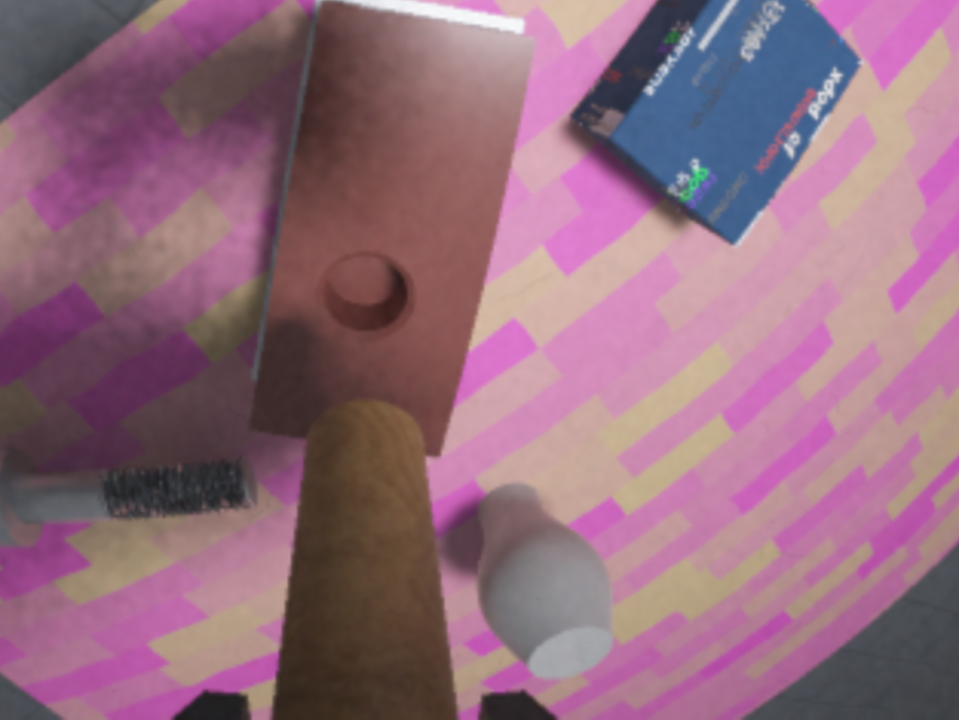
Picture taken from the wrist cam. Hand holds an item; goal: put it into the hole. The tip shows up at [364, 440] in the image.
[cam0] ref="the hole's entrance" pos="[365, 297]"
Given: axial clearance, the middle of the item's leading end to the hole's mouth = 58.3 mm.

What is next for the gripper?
It's lined up and straight, so guide it straight in.
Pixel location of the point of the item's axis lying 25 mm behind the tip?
[364, 542]
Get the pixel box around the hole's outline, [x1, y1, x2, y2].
[323, 258, 408, 334]
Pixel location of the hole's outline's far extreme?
[365, 334]
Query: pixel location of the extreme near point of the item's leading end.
[364, 404]
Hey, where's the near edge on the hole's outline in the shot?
[365, 258]
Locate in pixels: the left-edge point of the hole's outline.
[323, 297]
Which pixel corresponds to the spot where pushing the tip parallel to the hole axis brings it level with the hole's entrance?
[364, 297]
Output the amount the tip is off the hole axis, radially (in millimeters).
0.2
